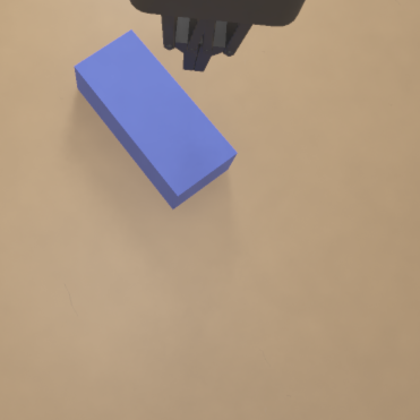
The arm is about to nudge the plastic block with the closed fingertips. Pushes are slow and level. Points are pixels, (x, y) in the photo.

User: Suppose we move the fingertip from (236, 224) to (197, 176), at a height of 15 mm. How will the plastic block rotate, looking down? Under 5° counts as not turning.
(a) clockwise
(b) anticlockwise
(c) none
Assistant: c
